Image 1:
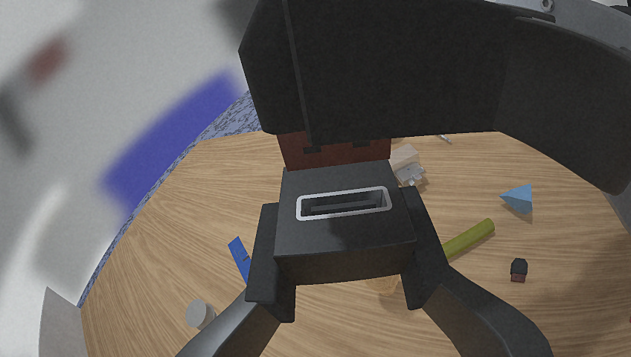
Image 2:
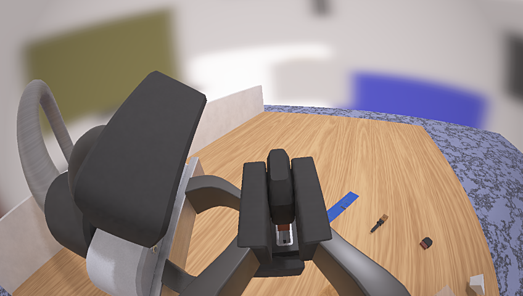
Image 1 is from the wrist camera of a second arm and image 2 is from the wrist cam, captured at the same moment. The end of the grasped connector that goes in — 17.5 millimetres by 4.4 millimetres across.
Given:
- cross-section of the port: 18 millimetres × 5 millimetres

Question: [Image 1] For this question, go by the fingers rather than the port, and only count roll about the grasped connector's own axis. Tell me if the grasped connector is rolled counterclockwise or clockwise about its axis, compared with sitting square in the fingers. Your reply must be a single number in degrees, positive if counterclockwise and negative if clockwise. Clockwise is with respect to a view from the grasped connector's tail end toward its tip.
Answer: 0.0
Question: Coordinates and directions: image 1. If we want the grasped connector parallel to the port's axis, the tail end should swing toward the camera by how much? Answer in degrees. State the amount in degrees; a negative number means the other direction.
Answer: 0.0
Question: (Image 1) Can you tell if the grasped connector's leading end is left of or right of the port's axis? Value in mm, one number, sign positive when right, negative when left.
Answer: -0.1
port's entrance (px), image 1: (343, 203)
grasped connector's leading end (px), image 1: (337, 158)
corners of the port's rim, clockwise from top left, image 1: (301, 199), (382, 189), (387, 206), (300, 217)
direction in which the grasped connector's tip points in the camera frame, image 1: [0.15, 0.73, 0.67]
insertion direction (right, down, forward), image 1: [0.15, 0.73, 0.67]
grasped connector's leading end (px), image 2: (282, 211)
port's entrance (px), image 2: (283, 225)
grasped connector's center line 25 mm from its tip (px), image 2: (278, 168)
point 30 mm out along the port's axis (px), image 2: (280, 183)
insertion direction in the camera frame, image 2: [0.12, 0.77, 0.62]
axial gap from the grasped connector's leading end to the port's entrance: 12.1 mm
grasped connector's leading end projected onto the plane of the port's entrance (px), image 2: (283, 224)
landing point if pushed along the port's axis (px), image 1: (342, 203)
